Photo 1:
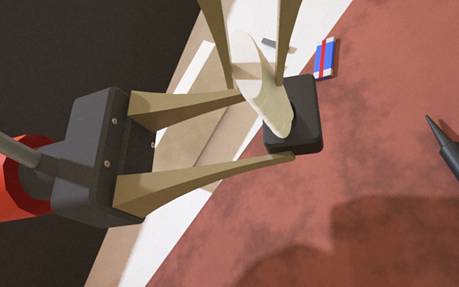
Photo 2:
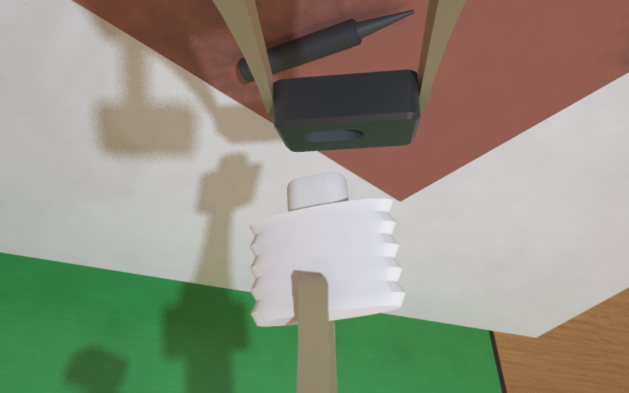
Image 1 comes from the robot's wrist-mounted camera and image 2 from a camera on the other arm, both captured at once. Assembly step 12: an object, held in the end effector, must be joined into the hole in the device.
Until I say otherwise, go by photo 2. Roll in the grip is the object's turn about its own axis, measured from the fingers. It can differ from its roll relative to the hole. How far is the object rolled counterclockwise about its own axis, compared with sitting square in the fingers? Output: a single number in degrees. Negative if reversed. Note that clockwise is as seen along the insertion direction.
11
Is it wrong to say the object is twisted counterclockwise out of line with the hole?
No
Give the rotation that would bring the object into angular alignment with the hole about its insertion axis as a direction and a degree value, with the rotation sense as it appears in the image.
clockwise 12 deg
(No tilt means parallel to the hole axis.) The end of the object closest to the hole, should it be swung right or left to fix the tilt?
It should be swung right.
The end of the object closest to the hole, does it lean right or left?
It leans left.
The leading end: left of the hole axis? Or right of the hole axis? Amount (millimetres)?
left, 6.3 mm
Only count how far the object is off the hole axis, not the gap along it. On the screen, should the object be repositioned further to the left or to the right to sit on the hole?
It should be repositioned further to the right.
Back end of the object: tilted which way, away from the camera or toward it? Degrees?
Toward the camera, 13°
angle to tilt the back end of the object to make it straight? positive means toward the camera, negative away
-13°
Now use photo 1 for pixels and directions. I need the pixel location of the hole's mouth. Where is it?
(285, 116)
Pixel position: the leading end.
(281, 111)
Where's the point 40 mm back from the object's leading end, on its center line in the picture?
(249, 67)
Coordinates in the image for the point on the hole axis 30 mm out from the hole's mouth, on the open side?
(277, 87)
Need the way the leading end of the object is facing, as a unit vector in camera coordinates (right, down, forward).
[0.48, 0.45, 0.76]
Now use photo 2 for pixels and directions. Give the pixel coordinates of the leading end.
(316, 182)
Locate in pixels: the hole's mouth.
(333, 135)
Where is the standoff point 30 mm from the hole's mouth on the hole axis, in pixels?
(336, 222)
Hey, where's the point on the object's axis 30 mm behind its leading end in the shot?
(322, 267)
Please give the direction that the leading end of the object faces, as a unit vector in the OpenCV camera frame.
[-0.06, -0.91, 0.41]
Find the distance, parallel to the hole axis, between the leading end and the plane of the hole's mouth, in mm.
16.1 mm
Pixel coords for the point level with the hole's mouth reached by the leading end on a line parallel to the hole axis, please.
(314, 136)
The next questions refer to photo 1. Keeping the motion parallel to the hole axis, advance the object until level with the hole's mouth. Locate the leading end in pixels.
(285, 125)
